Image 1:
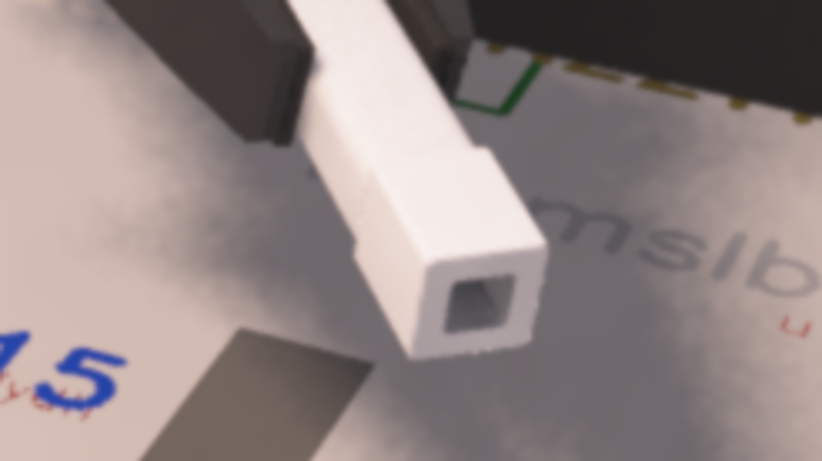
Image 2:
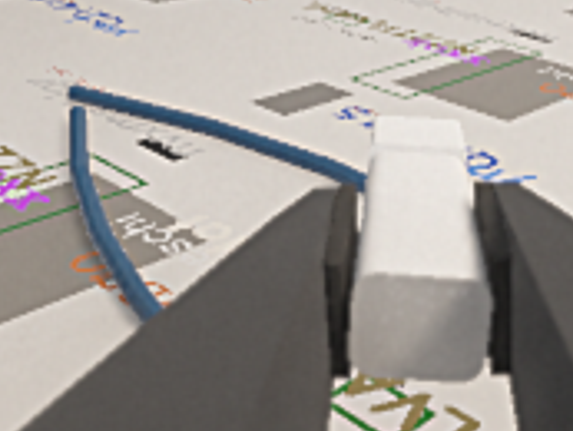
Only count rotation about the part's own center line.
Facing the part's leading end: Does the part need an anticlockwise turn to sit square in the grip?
no
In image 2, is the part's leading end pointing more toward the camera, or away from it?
away
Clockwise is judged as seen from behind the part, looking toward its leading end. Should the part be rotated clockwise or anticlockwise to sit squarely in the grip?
anticlockwise
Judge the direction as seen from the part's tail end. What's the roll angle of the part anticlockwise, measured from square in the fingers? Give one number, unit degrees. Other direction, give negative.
-6
